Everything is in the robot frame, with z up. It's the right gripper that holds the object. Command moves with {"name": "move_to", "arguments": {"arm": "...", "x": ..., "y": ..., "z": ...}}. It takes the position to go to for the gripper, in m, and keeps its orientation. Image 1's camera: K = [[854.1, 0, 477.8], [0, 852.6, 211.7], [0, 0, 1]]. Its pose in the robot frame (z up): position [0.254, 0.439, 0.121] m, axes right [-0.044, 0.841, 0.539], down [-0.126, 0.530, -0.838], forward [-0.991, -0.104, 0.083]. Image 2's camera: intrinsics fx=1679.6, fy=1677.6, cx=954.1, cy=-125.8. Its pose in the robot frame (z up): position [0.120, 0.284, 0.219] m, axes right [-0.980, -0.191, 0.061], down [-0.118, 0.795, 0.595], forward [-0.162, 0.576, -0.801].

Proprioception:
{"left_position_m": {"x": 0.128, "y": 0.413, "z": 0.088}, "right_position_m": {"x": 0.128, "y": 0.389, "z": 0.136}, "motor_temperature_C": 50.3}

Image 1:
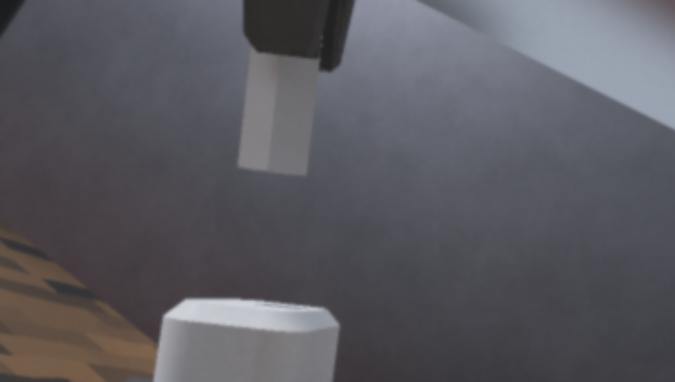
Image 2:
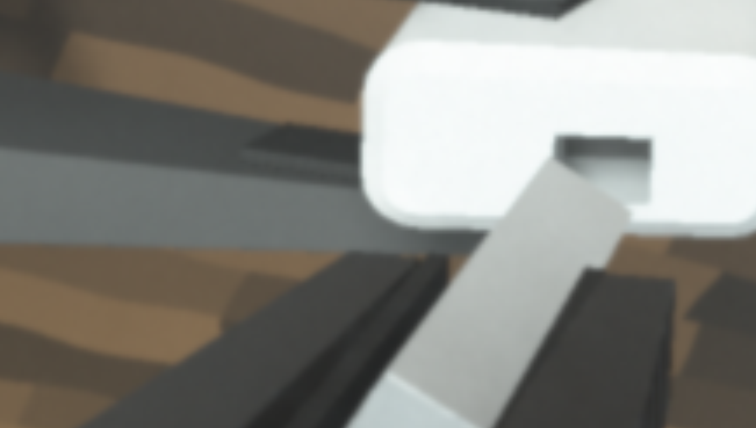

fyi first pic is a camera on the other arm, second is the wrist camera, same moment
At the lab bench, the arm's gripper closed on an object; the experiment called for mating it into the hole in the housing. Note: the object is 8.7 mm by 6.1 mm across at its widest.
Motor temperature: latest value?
50.3 C
